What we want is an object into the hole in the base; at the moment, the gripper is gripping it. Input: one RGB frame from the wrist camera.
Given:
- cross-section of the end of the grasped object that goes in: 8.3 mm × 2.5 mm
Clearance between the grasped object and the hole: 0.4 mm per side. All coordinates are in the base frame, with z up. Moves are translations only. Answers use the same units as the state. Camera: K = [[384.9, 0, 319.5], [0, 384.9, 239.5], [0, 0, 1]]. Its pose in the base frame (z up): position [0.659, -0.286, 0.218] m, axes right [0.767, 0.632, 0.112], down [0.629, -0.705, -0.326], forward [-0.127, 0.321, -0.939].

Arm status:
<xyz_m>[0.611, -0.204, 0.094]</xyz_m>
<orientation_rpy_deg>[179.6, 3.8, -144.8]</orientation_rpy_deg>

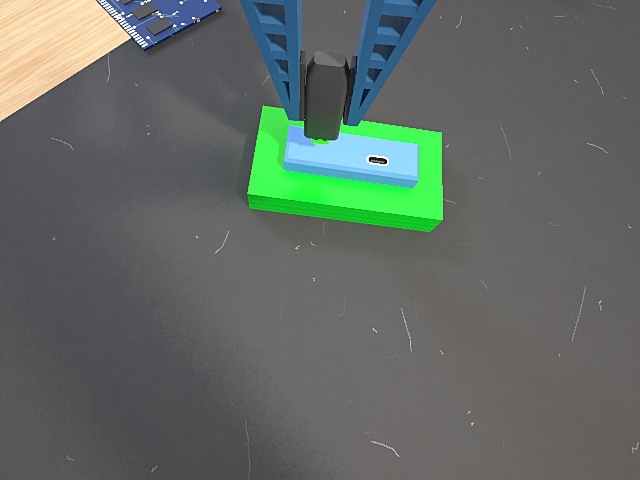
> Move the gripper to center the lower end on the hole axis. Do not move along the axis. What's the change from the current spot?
[0.022, 0.017, 0.000]
